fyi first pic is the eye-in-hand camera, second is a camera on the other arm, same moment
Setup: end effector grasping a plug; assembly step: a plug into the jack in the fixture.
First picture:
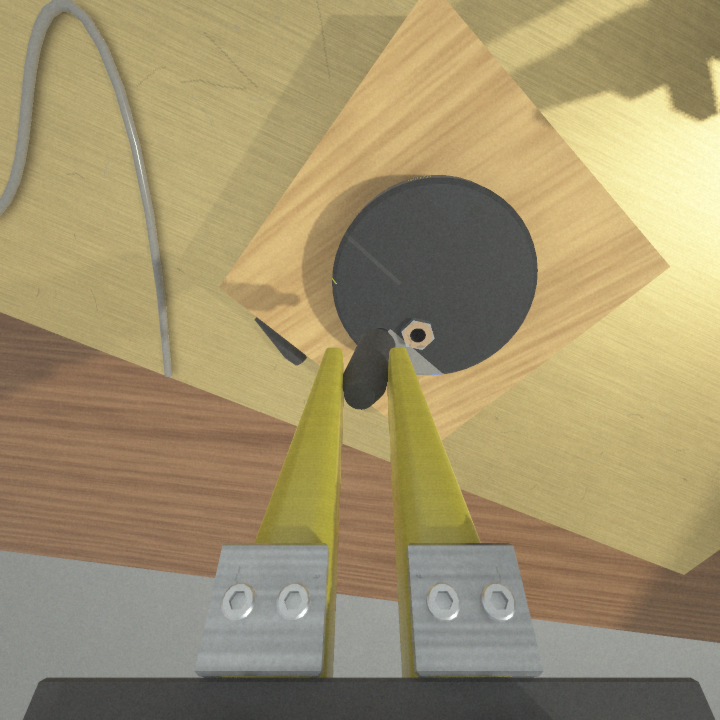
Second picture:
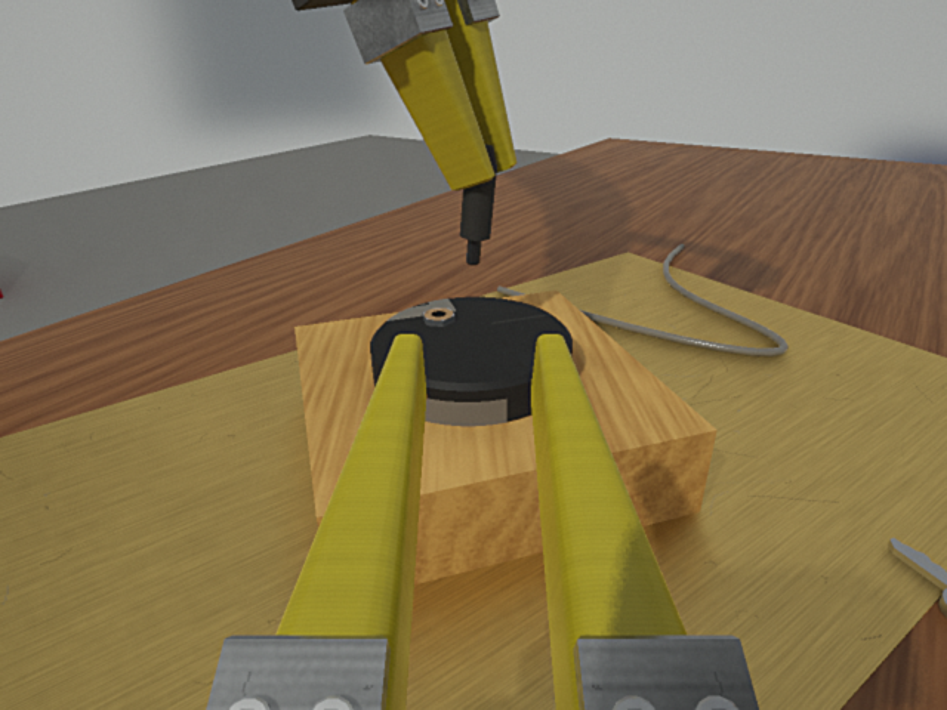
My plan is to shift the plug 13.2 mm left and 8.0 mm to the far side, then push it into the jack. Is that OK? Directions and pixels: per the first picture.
No. That move goes the wrong way. Tilt the plug's rear end 4° right and 4° to the far side, pivoting on its tip. Shift the plug 13.2 mm right and 8.0 mm to the far side. Then push it straight in.
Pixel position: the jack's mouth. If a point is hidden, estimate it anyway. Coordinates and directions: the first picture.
(417, 335)
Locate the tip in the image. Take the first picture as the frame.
(381, 334)
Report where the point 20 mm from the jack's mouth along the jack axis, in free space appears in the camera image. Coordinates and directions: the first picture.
(419, 359)
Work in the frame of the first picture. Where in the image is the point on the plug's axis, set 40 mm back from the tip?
(362, 388)
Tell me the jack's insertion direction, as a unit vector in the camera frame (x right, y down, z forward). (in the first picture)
[0.09, -0.47, 0.88]
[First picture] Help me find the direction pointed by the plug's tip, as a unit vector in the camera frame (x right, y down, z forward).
[0.16, -0.40, 0.90]
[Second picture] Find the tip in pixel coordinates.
(472, 264)
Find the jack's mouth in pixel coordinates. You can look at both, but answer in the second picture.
(438, 313)
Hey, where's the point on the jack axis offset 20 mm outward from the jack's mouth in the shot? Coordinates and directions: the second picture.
(436, 265)
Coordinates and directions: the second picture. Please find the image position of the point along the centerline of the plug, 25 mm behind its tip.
(478, 199)
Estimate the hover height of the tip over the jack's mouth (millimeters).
17.7 mm
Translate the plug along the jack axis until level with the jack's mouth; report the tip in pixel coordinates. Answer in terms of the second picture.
(473, 305)
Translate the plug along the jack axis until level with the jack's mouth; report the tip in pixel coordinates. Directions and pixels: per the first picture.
(383, 315)
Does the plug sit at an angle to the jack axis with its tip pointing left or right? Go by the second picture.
left
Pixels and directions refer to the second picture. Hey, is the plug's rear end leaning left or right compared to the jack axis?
right
